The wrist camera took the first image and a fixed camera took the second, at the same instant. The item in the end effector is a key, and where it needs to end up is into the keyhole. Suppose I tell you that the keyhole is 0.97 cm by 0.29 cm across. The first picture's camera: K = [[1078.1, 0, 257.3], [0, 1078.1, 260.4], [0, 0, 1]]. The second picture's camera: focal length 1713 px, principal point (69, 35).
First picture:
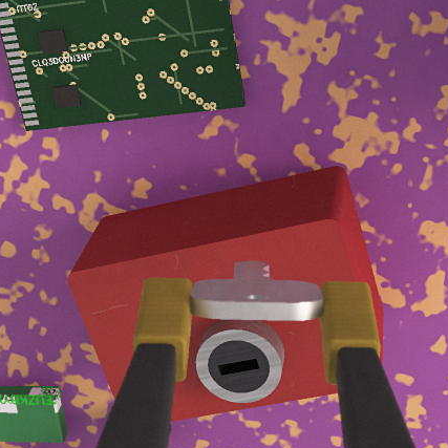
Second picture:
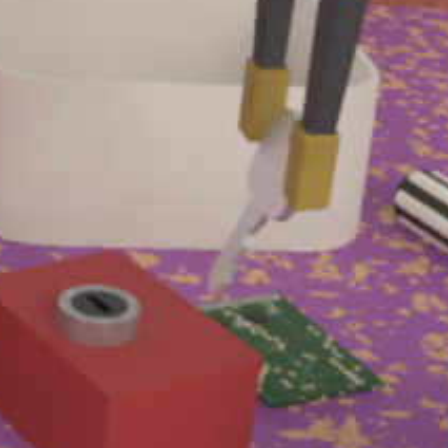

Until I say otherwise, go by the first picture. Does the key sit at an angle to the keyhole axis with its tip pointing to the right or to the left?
Left
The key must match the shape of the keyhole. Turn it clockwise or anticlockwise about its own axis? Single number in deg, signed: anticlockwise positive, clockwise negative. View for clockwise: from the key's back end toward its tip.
16
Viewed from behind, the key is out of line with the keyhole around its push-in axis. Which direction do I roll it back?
Counterclockwise
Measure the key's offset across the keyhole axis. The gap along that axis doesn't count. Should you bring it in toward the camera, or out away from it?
Out away from it
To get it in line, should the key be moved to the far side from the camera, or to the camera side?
To the far side from the camera, 29.4 mm.
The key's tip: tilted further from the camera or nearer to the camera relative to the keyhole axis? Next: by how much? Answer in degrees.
20° further
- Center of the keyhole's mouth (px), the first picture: (238, 366)
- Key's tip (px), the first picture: (254, 265)
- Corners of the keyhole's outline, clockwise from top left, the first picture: (217, 365), (256, 358), (259, 368), (221, 375)
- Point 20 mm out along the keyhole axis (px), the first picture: (226, 415)
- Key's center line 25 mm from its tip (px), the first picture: (255, 284)
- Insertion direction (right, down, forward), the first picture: [0.12, -0.46, 0.88]
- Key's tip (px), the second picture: (213, 293)
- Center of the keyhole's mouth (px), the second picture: (99, 304)
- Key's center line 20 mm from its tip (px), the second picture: (248, 229)
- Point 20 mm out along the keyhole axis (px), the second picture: (105, 232)
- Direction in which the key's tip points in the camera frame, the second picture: [-0.42, 0.85, 0.32]
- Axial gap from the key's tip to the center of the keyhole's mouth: 3.0 mm
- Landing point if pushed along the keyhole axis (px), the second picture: (212, 304)
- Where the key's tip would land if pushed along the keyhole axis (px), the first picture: (256, 259)
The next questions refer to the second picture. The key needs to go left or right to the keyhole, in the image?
Left
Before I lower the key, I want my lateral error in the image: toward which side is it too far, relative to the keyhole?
The right.
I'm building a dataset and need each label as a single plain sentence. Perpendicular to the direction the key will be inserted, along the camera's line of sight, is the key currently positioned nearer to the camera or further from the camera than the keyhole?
It is positioned further from the camera.
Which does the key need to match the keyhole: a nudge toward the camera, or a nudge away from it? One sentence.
It needs a nudge toward the camera.
